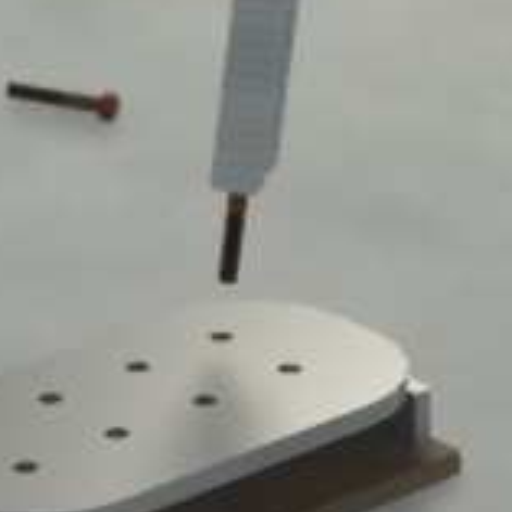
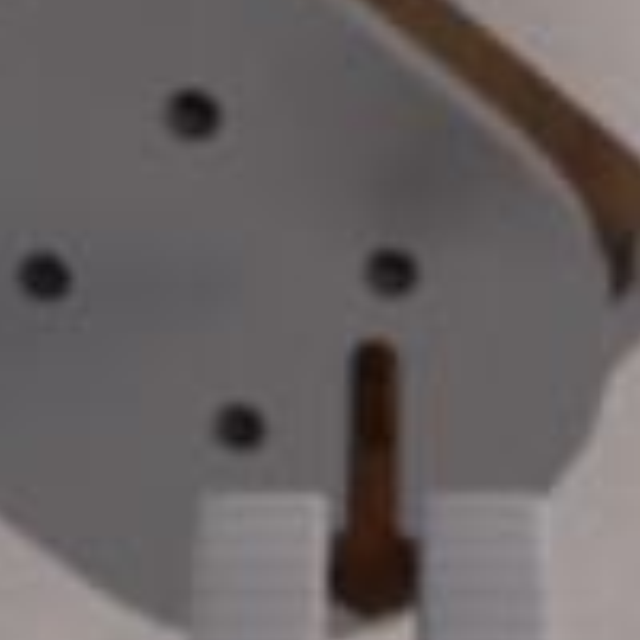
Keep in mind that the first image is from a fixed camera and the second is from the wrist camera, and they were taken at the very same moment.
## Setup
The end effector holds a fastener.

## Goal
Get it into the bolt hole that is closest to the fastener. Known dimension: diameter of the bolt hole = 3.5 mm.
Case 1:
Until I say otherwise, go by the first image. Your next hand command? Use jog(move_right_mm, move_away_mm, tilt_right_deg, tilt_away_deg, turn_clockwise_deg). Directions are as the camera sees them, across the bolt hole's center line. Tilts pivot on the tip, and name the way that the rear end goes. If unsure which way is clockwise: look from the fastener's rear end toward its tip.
jog(-1.0, 0.2, -8, -5, 0)
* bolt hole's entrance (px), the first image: (221, 336)
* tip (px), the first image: (227, 281)
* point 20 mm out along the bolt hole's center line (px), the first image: (219, 210)
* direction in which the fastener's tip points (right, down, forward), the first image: [-0.09, 0.94, 0.34]
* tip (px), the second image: (374, 358)
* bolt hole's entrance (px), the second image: (390, 273)
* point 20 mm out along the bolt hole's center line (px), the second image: (352, 438)
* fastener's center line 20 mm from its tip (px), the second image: (372, 578)
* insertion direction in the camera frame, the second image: [0.08, -0.41, 0.91]
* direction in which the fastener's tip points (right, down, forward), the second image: [-0.02, -0.51, 0.86]
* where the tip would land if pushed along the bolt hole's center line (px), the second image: (390, 288)
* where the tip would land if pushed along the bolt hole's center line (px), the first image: (228, 337)

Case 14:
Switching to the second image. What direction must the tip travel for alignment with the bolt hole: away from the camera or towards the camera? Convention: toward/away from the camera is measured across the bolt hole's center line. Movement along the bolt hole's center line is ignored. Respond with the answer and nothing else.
towards

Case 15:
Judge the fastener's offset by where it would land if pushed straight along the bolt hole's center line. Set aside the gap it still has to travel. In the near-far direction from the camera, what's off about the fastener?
It's too far from the camera.
